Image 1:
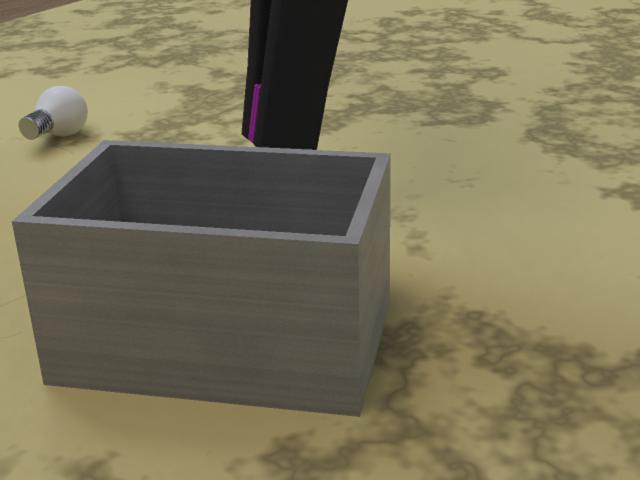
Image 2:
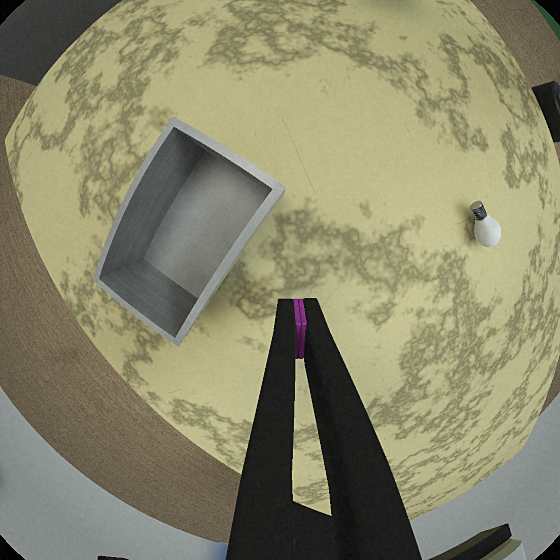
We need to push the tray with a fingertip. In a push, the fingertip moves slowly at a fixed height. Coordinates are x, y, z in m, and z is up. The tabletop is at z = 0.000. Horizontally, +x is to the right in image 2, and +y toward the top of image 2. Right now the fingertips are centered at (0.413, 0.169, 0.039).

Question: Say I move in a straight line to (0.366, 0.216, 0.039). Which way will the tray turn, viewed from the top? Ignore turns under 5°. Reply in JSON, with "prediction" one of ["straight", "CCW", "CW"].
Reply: {"prediction": "CCW"}
